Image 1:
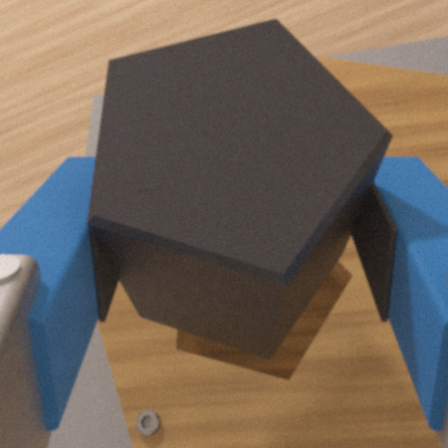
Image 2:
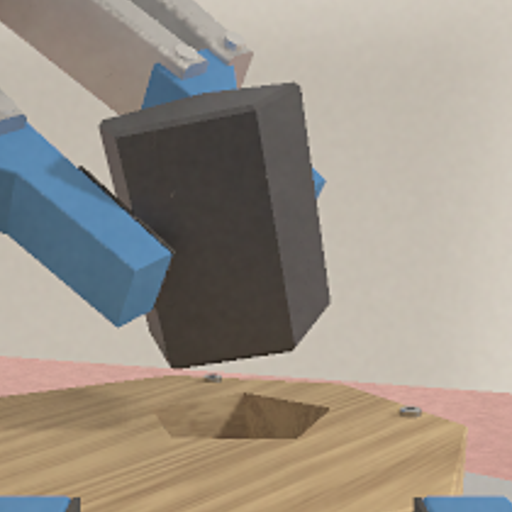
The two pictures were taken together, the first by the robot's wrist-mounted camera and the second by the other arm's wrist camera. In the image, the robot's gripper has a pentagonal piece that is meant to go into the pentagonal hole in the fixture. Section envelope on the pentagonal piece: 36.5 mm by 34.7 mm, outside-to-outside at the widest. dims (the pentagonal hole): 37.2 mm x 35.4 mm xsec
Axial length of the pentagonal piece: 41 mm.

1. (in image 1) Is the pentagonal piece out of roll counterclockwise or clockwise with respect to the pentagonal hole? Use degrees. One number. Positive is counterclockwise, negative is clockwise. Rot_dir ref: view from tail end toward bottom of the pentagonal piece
-1
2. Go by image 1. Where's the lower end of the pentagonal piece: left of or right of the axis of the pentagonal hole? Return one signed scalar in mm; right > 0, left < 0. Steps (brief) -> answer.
Bottom at [233, 254], pentagonal hole at [253, 284]
Gap along the axis ≈ 16.5 mm
Pushed straight in, it lands at [254, 284]
Its miss has a component of 0.3 px right
Scale that way ≈ 4.91 px/mm
Offset = 0.3 / 4.91 = 0.1 mm
Answer: +0.1
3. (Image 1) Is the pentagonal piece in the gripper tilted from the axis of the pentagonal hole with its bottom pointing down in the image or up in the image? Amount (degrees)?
2 deg up
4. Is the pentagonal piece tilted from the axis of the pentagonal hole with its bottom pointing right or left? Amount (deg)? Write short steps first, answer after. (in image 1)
Bottom at [233, 254]
30 mm back along its center line: [231, 174]
If it were straight, that would be at [179, 172]
The difference has a component of 51.1 px right
At about 7.26 px/mm, that's 51.1 / 7.26 = 7.0 mm
Its tail end leans asin(7.0 / 30) = 13° that way, so its bottom points left
Answer: 13 deg left
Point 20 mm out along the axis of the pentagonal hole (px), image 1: [228, 247]
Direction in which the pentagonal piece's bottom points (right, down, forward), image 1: [0.00, 0.48, 0.88]
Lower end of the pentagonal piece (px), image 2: [238, 332]
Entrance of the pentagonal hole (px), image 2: [239, 415]
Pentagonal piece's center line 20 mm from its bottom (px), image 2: [217, 228]
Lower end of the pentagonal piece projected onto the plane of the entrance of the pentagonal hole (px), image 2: [239, 415]
